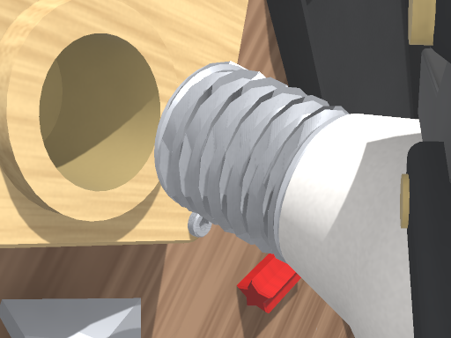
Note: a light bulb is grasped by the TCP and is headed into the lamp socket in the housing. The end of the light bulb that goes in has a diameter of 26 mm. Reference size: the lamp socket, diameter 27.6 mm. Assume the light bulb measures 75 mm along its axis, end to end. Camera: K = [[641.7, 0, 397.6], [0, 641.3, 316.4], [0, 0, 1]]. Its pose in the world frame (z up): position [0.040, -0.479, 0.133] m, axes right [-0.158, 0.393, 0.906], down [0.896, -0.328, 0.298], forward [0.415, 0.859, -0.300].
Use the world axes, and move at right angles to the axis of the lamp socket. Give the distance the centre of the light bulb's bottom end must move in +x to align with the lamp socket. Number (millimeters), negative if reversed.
1.0
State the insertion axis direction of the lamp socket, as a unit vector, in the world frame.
[0.00, 0.00, -1.00]
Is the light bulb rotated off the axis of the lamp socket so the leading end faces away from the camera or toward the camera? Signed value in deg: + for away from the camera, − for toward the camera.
3.5
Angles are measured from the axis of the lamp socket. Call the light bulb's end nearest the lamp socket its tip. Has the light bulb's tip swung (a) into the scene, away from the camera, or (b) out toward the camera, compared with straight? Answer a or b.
a
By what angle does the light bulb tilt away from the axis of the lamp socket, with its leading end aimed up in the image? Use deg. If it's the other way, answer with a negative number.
8.8
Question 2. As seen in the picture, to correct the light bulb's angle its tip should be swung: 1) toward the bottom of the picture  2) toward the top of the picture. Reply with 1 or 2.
1
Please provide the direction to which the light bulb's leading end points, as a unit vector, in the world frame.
[-0.13, 0.10, -0.99]
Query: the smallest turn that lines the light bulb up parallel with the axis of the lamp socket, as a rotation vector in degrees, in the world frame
[-6, -8, 0]
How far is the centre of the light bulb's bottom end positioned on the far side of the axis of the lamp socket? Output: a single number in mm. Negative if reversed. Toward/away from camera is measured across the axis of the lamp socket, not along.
-0.2
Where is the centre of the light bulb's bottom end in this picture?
(210, 136)
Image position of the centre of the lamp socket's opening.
(106, 115)
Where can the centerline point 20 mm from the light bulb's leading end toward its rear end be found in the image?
(303, 181)
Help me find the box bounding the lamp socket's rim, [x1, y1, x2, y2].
[39, 33, 160, 191]
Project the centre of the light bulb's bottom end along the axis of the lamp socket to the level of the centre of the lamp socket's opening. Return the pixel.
(106, 109)
